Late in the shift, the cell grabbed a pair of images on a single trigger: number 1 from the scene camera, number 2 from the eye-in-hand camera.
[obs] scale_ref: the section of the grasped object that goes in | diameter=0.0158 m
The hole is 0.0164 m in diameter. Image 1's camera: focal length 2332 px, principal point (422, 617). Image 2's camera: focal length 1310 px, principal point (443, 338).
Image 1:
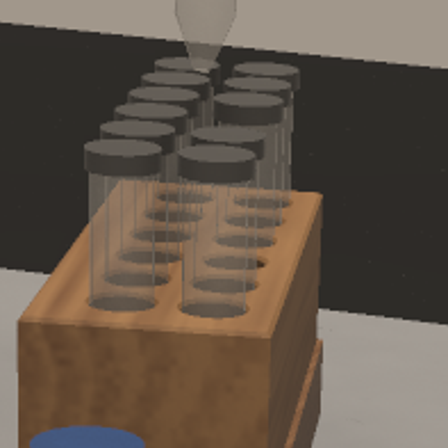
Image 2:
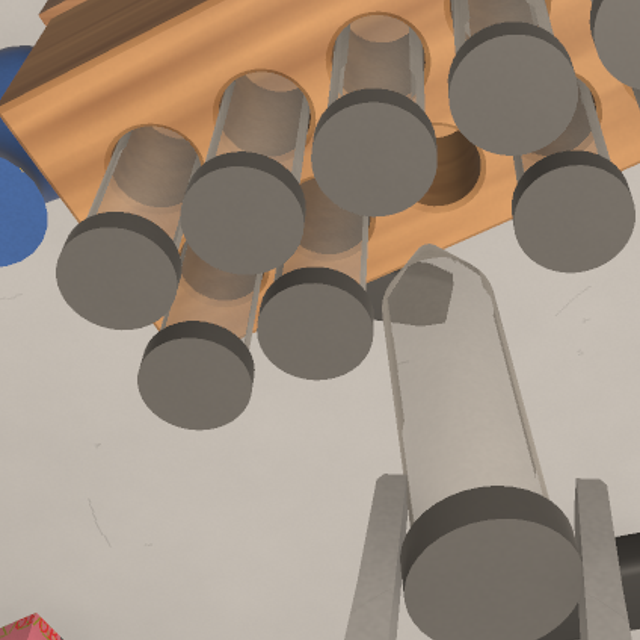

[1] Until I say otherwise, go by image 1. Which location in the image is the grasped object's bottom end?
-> (201, 70)

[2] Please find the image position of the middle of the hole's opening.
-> (235, 261)

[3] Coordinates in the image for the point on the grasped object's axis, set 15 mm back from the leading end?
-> (205, 11)

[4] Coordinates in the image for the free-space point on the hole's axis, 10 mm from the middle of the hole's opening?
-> (236, 224)

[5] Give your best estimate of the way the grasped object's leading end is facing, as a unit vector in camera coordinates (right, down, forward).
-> [-0.09, 0.94, 0.32]

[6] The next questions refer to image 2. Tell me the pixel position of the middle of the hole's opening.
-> (436, 168)

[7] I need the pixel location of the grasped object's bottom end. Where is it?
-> (428, 255)

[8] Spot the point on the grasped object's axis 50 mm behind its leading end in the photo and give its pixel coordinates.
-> (471, 470)

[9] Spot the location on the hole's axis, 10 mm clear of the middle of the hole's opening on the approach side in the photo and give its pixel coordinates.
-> (437, 194)

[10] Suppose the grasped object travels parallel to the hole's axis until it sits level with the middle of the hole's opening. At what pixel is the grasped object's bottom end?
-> (424, 116)

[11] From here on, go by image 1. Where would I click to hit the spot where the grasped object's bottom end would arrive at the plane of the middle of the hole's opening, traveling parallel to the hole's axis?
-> (198, 256)

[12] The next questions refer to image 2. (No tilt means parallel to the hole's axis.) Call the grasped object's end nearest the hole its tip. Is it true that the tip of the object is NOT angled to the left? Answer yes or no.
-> no

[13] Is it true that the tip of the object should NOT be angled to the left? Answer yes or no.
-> yes

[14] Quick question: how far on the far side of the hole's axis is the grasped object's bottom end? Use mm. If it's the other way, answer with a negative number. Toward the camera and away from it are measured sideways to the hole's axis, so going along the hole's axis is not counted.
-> -10.4

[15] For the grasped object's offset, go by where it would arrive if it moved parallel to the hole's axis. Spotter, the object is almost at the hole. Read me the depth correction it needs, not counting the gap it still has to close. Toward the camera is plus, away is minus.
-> -10.4 mm

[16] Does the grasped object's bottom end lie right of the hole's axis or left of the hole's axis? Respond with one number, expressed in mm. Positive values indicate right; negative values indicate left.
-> -1.9

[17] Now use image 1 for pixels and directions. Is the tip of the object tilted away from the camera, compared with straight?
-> No

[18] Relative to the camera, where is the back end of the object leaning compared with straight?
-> Away from the camera

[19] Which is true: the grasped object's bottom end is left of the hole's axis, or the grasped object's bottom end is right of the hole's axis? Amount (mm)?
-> left, 9.9 mm
